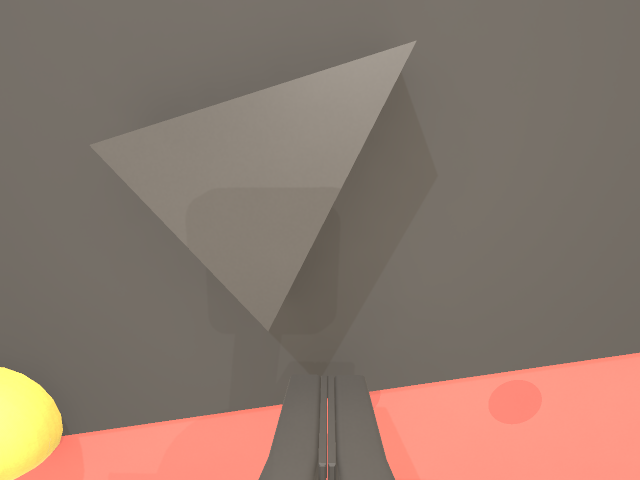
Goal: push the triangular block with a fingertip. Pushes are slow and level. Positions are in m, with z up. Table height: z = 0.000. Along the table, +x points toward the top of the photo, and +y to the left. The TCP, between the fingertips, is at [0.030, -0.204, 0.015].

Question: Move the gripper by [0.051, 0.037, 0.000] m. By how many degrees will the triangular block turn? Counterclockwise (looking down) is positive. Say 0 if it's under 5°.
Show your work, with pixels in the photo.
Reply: The push goes from [327, 395] to [189, 228].
In the photo, it goes mostly up.
The center of mass is at [262, 178].
The push's line passes left of the center of mass.
Pushing up, left of the center of mass, turns it clockwise.
Answer: -37
